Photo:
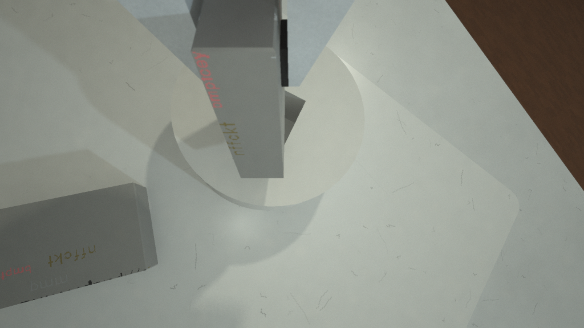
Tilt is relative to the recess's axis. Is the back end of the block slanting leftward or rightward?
It slants leftward.
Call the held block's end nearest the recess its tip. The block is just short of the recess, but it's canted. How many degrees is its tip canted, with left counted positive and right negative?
-13°
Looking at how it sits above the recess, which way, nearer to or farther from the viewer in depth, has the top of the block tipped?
Away from the viewer
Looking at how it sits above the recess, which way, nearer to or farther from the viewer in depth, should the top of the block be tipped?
Toward the viewer
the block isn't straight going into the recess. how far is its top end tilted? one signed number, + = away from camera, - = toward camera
+13°
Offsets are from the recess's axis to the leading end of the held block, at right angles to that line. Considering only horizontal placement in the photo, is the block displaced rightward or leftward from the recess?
It's displaced leftward.
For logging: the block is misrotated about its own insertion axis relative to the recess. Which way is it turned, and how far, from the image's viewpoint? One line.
counterclockwise 23 degrees
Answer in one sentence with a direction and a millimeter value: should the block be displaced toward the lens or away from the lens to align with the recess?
It should be displaced 7.2 mm away from the lens.
